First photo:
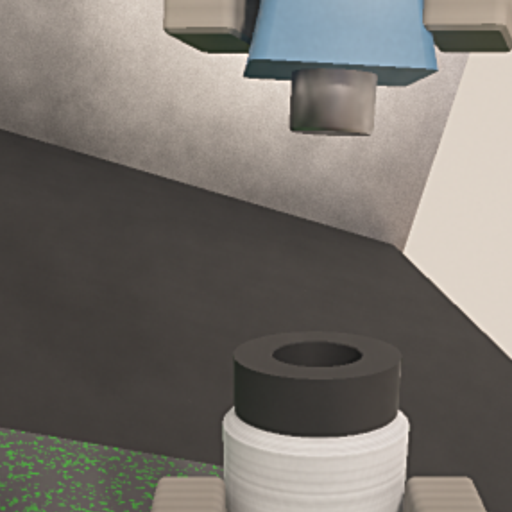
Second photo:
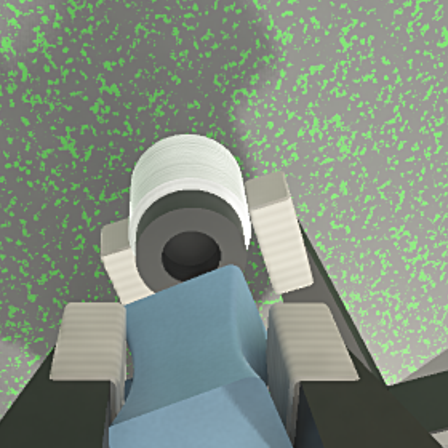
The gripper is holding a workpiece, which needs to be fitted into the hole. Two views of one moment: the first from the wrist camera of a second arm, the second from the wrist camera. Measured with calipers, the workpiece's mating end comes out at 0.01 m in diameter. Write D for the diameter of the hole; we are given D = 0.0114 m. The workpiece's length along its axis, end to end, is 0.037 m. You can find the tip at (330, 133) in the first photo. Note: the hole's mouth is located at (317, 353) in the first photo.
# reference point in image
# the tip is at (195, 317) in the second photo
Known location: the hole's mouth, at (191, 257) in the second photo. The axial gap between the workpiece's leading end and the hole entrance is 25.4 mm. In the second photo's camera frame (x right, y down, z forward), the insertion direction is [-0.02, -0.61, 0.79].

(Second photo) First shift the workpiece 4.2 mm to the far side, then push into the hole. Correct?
No. Tilt the workpiece's back end 7° to the far side, pivoting on its tip. Then make that move, and push it straight in.
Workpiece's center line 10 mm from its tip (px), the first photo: (336, 38)
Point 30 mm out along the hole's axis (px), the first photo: (323, 91)
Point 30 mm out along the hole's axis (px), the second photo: (197, 355)
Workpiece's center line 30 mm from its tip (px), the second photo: (204, 425)
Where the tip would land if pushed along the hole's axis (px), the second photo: (190, 238)
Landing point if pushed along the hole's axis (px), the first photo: (325, 344)
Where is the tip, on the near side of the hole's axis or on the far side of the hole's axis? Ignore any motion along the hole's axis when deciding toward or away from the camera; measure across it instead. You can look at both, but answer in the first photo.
Far side
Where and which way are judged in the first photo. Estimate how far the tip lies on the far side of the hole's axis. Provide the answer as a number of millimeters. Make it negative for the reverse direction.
4.0
